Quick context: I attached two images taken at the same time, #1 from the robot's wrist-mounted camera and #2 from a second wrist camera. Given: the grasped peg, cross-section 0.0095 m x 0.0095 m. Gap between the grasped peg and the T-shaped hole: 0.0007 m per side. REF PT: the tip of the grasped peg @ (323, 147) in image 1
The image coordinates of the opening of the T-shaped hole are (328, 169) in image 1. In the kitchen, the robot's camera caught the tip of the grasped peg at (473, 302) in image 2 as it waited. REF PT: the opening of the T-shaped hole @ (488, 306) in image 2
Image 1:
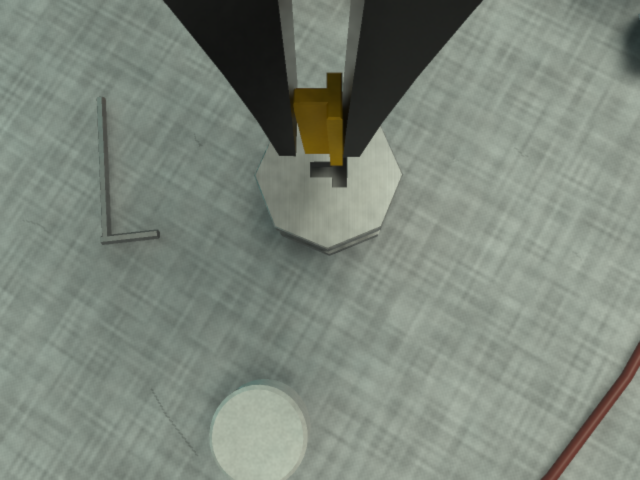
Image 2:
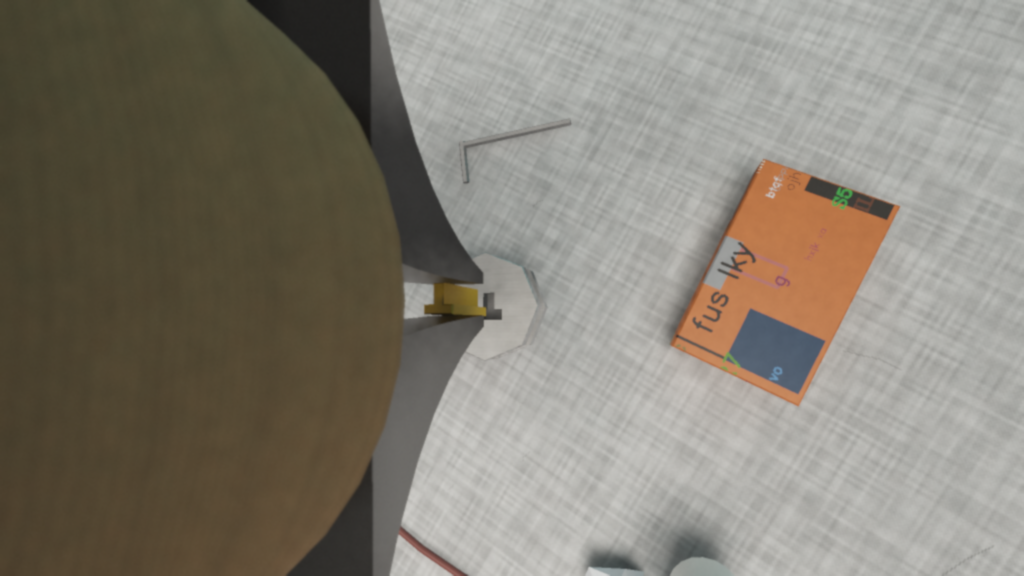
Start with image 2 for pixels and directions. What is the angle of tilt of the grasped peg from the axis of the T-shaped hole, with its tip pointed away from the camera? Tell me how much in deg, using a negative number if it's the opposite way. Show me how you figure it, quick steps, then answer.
If it were straight, the grasped peg would be seen about 20° from end-on
It's seen about 20° from end-on
Its rear end leans 20 - 20 = 0°
Answer: 0

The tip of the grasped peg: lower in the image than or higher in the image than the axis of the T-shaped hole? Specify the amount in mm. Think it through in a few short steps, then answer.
Tip at (473, 302), T-shaped hole at (488, 306)
Gap along the axis ≈ 18.5 mm
Pushed straight in, it lands at (489, 305)
Its miss has a component of 1.5 px up in the image
Scale that way ≈ 2.52 px/mm
Offset = 1.5 / 2.52 = 0.6 mm
Answer: higher, 0.6 mm
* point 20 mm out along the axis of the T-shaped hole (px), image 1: (325, 147)
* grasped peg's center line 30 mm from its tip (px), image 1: (317, 98)
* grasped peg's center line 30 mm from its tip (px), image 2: (439, 298)
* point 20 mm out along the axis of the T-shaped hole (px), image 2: (471, 304)
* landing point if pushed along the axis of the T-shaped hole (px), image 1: (326, 168)
